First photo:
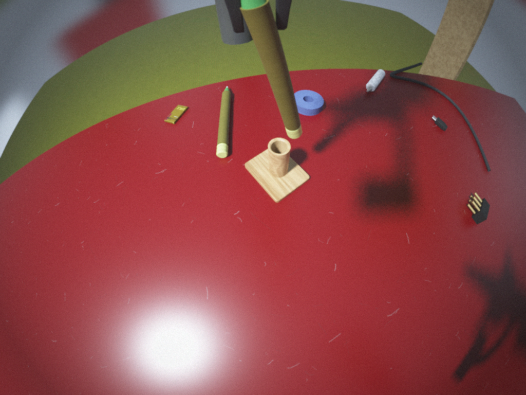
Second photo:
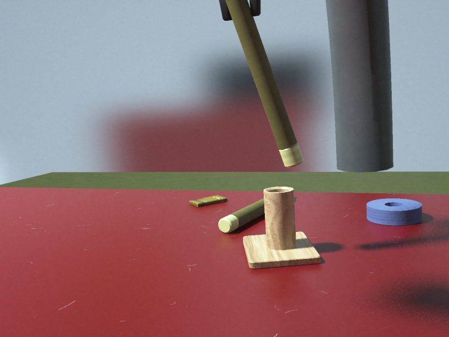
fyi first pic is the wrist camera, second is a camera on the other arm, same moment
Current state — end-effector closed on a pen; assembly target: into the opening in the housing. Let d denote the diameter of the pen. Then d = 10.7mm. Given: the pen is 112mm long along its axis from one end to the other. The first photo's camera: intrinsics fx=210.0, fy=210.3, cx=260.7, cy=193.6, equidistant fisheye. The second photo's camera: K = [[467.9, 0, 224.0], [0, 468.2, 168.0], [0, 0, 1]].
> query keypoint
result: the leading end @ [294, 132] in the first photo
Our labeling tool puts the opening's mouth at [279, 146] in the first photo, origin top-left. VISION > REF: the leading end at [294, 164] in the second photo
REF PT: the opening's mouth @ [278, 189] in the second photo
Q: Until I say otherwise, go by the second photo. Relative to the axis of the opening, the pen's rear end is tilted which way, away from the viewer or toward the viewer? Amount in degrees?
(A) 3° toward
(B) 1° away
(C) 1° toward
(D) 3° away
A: A
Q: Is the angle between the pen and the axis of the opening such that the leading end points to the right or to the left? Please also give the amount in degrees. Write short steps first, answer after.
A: Leading end at [294, 164]
50 mm back along its center line: [263, 77]
If it were straight, that would be at [290, 72]
The difference has a component of 26.6 px to the left
At about 1.89 px/mm, that's 26.6 / 1.89 = 14.1 mm
Its rear end leans asin(14.1 / 50) = 16° that way, so its leading end points to the right
=> right, 16°
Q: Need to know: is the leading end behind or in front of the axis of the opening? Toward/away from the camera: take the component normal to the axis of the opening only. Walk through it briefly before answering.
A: The second photo: leading end at [294, 164], opening at [278, 189]
The first photo: leading end at [294, 132], opening at [279, 146]
Let g be the gap along the axis, d the offset away from the second photo's camera, and s the offset to the right in the second photo
s ≈ 9.6 mm
In the second photo it looks 13.3 mm out along the axis: 0.98 g + 0.2 d = 13.3
In the first photo it looks 10.6 mm across the axis (right is positive): -0.53 d + 0.84 s = 10.6
Solving: g = 14.5 mm, d = -4.8 mm
=> in front
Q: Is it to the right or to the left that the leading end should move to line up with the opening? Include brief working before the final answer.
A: Leading end at [294, 164], opening at [278, 189]
Gap along the axis ≈ 14.6 mm
Pushed straight in, it lands at [295, 190]
Its miss has a component of 17.3 px to the right
Scale that way ≈ 1.8 px/mm
Offset = 17.3 / 1.8 = 9.6 mm
=> left
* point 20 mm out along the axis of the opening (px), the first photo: [279, 128]
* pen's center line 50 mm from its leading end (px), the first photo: [281, 83]
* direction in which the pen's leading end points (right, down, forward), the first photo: [0.27, 0.25, 0.93]
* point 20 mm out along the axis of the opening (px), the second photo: [276, 154]
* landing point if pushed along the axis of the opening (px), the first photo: [293, 145]
